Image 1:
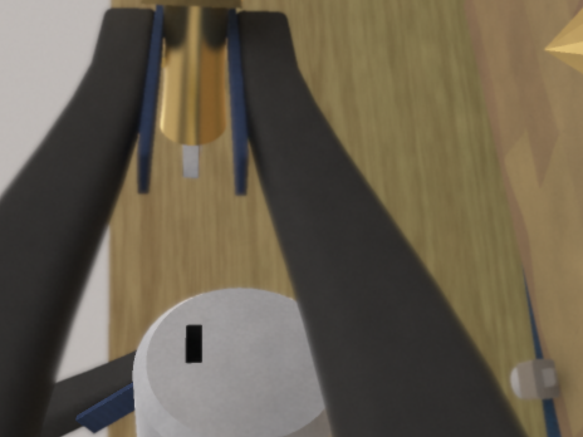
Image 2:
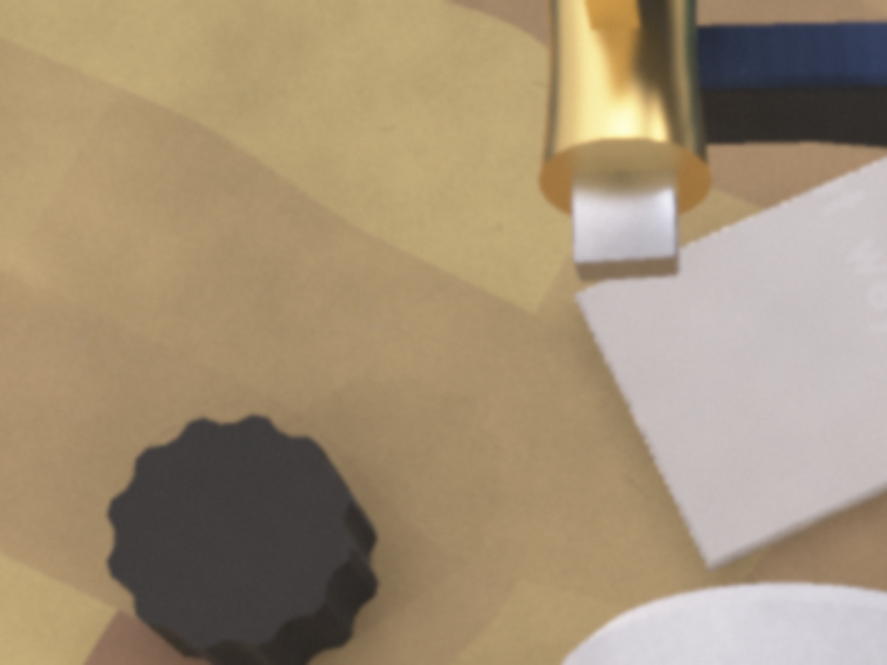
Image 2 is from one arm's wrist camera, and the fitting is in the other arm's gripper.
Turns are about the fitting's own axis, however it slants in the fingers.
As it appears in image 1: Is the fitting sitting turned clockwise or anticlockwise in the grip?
clockwise
